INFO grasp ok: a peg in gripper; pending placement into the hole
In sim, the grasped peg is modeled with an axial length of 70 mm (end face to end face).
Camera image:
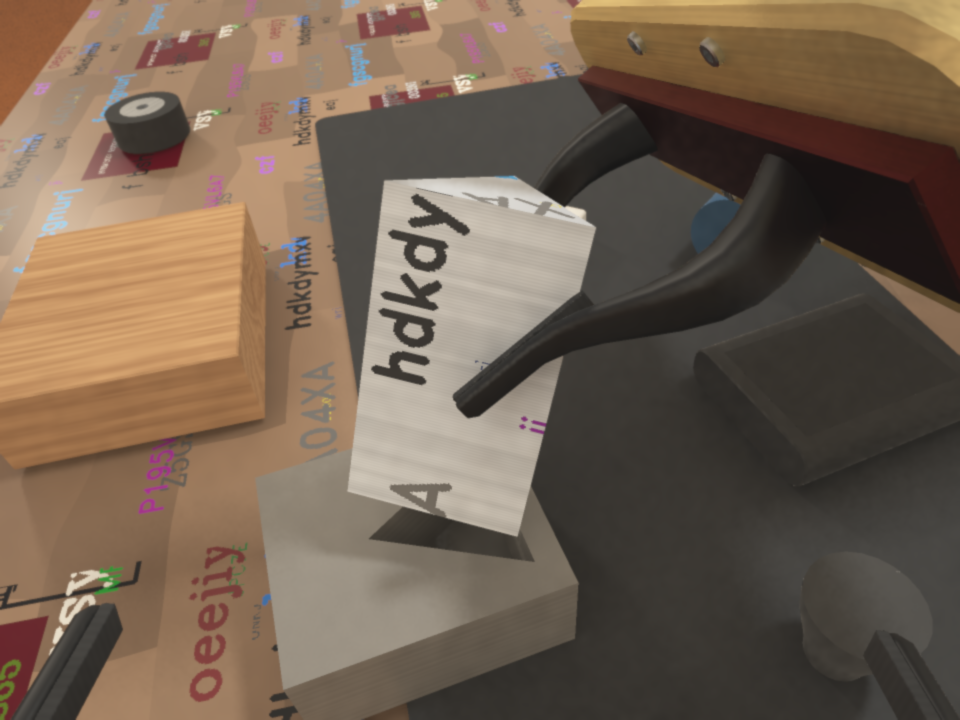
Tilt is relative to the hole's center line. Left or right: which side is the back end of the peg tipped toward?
Right

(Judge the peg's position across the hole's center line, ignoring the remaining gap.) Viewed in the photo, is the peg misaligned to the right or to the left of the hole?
Left

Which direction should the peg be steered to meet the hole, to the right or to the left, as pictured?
It should be steered to the right.

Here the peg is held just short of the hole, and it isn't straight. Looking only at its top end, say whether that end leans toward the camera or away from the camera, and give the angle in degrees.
Away from the camera, 17°

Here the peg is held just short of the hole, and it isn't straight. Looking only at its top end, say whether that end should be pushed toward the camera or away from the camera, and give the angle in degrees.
Toward the camera, 17°

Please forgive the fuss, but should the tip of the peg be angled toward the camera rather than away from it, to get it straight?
No
